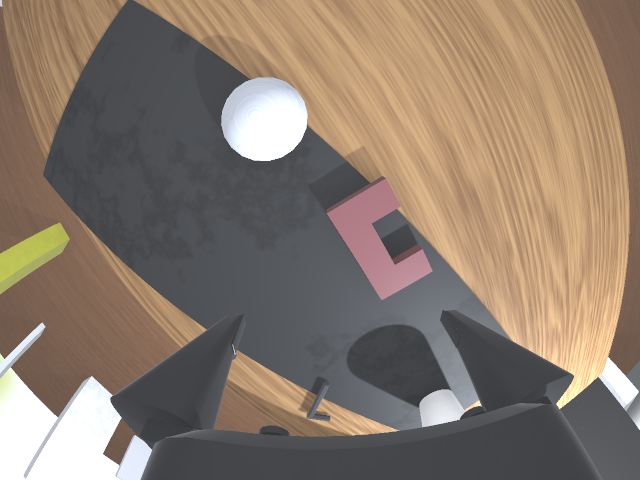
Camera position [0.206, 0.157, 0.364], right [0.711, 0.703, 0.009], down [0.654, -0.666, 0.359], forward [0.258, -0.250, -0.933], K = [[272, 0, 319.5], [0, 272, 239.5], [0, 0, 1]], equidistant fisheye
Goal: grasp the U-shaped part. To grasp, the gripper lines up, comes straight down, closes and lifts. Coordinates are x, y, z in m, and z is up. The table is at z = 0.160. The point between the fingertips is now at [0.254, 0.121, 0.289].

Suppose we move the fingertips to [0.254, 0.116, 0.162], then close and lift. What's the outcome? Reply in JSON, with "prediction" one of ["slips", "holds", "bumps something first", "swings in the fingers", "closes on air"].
{"prediction": "bumps something first"}

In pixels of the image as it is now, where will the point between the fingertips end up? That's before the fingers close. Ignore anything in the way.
[325, 222]

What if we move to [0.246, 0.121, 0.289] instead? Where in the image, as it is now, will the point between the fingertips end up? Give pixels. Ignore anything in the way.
[329, 309]

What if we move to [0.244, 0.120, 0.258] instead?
[321, 265]

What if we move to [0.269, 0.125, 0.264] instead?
[370, 300]

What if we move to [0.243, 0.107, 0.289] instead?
[294, 325]
